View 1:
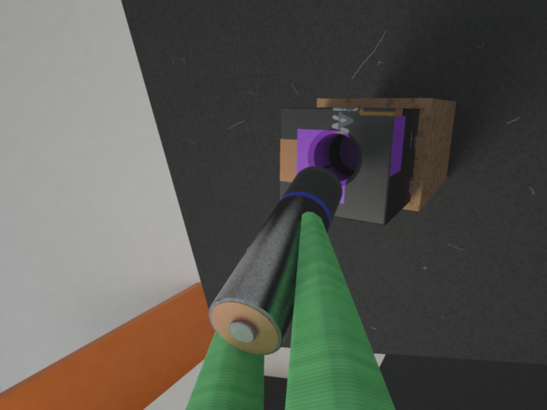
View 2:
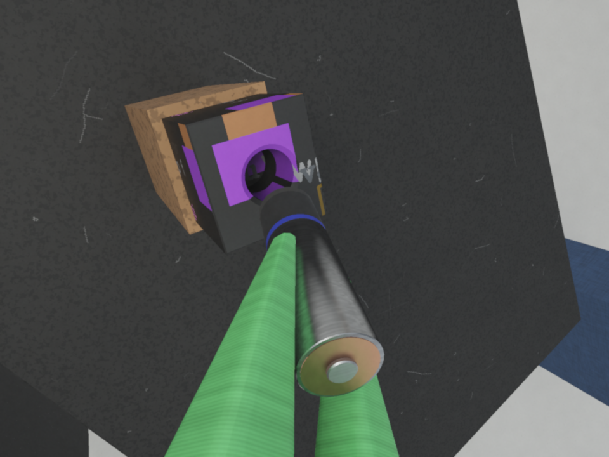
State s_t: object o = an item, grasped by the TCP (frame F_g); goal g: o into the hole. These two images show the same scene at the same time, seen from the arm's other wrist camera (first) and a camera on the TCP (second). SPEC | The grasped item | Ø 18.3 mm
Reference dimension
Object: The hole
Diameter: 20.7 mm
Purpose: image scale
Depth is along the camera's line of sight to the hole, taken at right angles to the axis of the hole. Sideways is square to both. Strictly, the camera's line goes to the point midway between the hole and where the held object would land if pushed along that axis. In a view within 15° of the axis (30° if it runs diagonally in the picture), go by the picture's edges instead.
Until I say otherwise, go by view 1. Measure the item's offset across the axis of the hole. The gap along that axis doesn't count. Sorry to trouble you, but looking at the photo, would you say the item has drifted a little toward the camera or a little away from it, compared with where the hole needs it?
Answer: toward

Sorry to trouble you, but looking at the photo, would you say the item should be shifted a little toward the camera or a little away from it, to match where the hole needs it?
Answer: away

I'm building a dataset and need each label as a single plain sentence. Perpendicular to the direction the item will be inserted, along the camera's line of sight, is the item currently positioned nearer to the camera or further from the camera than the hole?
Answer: It is positioned nearer to the camera.

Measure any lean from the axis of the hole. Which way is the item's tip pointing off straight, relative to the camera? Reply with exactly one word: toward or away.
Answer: away

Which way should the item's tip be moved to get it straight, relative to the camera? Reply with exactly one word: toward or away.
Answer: toward

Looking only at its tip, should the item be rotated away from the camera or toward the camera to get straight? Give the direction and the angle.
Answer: Toward the camera, 2.0°

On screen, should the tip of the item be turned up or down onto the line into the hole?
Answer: down

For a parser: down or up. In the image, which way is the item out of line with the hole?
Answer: down

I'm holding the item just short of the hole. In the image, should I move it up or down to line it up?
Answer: up

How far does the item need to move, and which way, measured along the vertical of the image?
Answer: 9 mm toward the top
